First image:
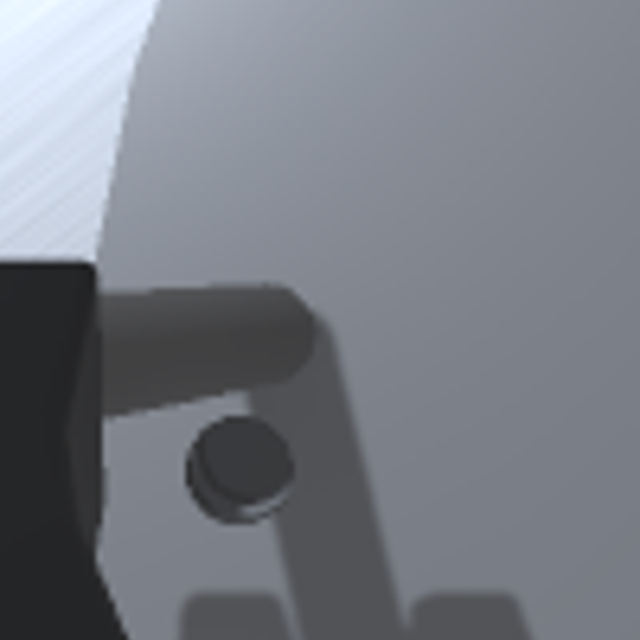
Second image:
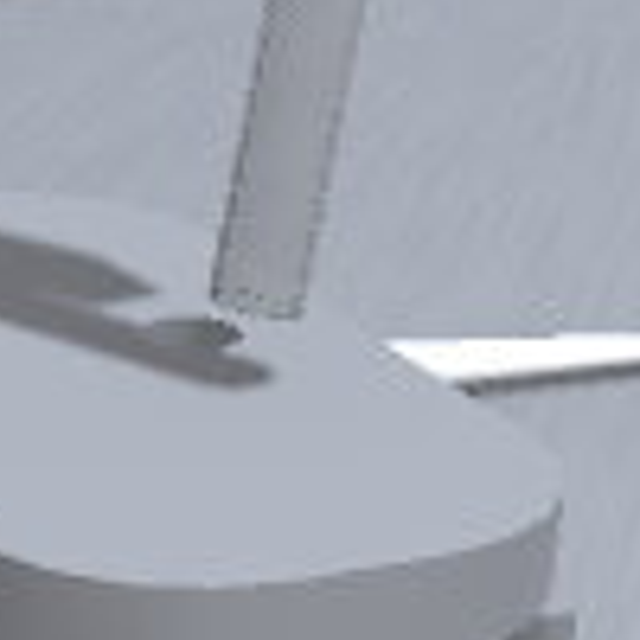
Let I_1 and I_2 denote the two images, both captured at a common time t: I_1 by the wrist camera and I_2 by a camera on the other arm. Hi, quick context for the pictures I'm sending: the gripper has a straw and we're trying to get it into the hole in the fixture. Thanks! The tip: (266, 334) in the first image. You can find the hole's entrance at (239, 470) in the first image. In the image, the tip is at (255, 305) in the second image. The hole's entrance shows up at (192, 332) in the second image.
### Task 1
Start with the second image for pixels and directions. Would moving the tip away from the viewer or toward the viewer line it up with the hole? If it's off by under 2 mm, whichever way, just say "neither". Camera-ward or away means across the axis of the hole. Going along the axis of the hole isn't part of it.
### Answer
away
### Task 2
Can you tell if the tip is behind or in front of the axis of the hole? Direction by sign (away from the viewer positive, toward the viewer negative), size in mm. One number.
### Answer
-9.2
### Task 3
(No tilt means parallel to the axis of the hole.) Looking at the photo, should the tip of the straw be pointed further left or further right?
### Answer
It should be pointed further right.
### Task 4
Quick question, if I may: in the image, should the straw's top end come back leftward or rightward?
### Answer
It should come back 8° leftward.
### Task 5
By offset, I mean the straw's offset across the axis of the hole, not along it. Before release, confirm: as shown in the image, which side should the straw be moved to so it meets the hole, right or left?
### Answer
Left
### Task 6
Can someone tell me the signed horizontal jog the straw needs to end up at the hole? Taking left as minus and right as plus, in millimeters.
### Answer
-4.8 mm
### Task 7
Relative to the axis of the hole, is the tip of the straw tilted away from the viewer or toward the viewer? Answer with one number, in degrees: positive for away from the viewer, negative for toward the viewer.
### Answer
-5
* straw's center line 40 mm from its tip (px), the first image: (133, 351)
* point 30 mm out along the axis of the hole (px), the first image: (216, 508)
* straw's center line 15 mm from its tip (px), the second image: (294, 111)
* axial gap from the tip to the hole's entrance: 5.7 mm
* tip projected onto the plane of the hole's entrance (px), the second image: (251, 375)
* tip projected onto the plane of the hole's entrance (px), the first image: (269, 331)
